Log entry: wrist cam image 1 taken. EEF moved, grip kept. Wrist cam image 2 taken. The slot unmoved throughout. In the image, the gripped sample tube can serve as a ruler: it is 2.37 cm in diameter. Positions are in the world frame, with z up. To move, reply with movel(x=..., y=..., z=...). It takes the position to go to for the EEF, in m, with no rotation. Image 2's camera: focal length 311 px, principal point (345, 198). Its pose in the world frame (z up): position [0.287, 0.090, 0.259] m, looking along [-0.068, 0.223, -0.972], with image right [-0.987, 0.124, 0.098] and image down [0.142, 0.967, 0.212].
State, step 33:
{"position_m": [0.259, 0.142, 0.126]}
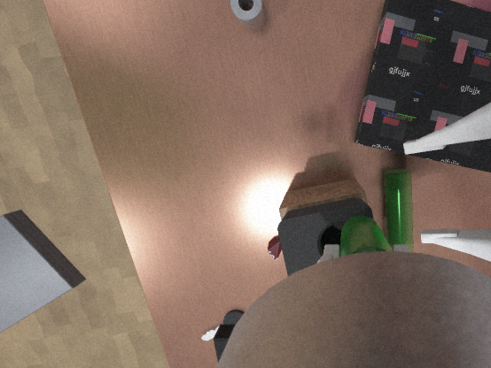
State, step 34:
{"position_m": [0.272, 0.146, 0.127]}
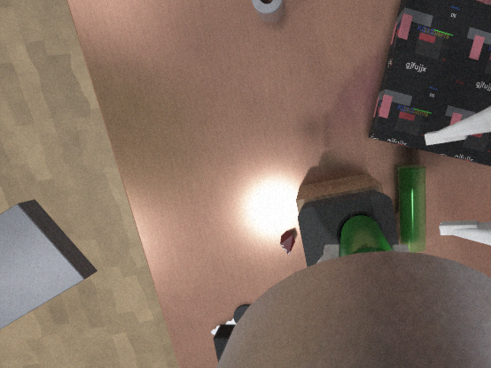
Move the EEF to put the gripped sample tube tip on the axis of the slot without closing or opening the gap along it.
movel(x=0.272, y=0.146, z=0.127)
